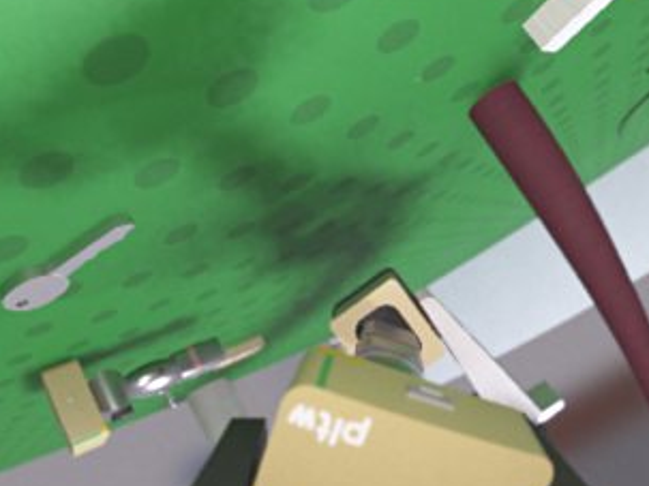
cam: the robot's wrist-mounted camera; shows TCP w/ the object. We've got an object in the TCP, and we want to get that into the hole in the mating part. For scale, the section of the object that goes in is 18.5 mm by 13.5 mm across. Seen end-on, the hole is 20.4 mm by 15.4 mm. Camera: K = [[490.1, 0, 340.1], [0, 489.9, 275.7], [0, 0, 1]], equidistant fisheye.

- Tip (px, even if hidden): [386, 344]
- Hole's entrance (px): [388, 339]
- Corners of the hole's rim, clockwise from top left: [352, 328], [389, 301], [424, 349], [387, 375]
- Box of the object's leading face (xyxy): [354, 317, 419, 370]
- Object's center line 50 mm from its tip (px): [387, 413]
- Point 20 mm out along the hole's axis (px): [390, 354]
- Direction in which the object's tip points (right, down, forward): [0.09, -0.17, 0.98]

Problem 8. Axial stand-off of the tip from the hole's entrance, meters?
Can't tell exactly when looking along the axis: about 0.0010 to 0.0190 m. A look from the side would help.
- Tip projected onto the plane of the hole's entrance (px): [386, 339]

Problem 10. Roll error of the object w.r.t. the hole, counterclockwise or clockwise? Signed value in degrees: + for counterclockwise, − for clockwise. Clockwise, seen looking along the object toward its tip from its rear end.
34

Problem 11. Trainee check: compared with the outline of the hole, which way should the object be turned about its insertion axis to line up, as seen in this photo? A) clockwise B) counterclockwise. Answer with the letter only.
A

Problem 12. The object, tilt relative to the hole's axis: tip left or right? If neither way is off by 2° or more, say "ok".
ok

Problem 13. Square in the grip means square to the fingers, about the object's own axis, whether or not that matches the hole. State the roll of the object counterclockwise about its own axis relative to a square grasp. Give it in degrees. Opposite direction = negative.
-19

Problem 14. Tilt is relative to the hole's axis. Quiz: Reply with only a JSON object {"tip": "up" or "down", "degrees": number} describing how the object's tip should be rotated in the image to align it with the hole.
{"tip": "down", "degrees": 4}

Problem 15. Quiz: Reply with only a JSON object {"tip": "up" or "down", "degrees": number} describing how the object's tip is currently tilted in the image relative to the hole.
{"tip": "up", "degrees": 4}
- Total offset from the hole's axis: 0.0008 m
